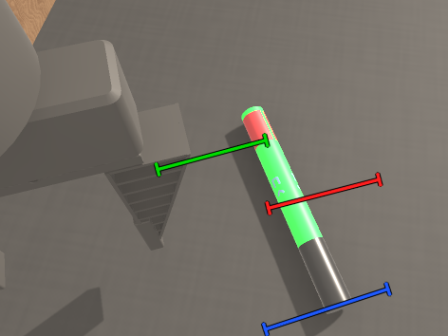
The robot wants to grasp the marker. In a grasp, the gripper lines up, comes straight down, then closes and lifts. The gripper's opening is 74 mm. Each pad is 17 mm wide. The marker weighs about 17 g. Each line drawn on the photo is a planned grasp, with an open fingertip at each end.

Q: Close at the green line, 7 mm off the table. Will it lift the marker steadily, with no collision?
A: No.
